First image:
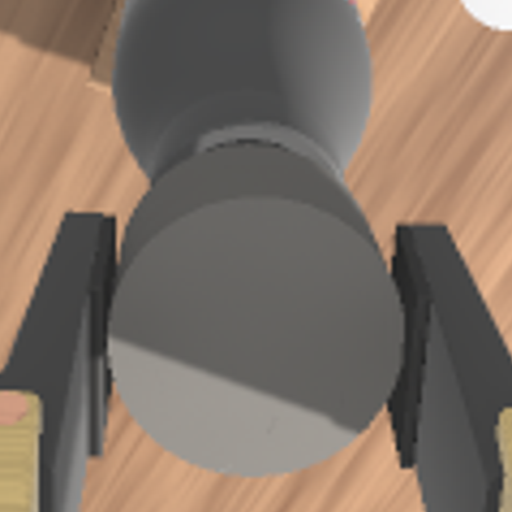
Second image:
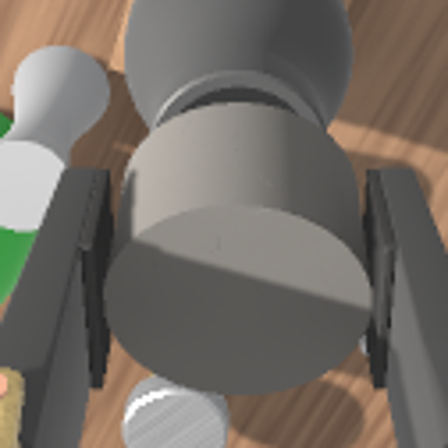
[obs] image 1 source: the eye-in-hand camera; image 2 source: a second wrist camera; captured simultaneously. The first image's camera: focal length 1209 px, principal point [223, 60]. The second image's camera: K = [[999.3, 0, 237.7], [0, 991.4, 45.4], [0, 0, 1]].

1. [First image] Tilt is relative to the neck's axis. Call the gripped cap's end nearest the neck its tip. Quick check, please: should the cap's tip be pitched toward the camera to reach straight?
Yes

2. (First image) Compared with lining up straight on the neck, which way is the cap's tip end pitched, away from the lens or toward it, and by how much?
Away from the lens, 11°

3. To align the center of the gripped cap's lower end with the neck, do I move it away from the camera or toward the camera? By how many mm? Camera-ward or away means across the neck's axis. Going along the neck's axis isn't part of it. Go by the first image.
0 mm
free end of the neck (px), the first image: [247, 214]
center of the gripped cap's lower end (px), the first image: [247, 269]
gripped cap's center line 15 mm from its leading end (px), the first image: [253, 313]
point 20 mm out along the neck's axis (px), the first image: [250, 290]
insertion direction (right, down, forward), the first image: [0.00, -0.39, 0.92]
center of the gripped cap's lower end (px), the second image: [240, 197]
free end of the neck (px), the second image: [238, 155]
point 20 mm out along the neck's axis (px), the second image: [238, 215]
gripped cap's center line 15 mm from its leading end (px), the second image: [238, 266]
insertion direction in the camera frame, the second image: [0.00, -0.35, 0.94]
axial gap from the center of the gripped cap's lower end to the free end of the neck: 15 mm
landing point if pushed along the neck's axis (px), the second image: [240, 154]
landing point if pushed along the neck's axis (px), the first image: [245, 215]
